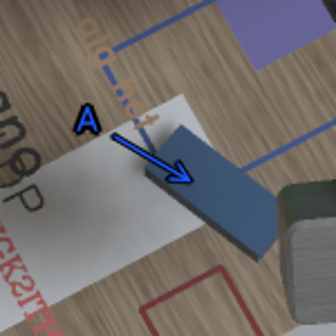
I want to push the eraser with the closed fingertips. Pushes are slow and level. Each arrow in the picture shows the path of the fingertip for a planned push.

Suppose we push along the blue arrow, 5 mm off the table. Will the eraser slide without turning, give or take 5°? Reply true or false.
true
